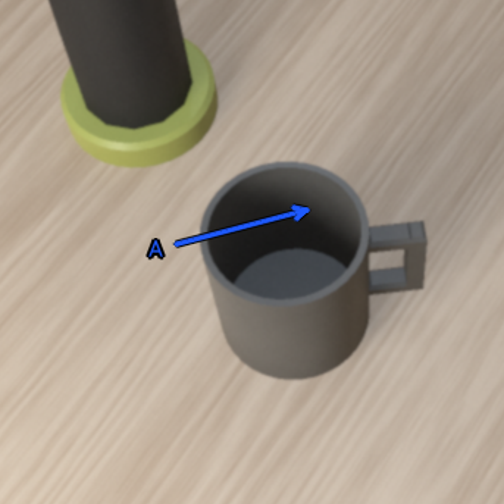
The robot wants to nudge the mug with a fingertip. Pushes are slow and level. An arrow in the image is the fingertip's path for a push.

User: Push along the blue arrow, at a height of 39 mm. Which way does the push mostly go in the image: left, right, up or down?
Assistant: right

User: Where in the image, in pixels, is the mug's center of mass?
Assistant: (302, 278)

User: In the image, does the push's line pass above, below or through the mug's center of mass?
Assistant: Above it

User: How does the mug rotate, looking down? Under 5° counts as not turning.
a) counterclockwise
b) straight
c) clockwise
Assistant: c
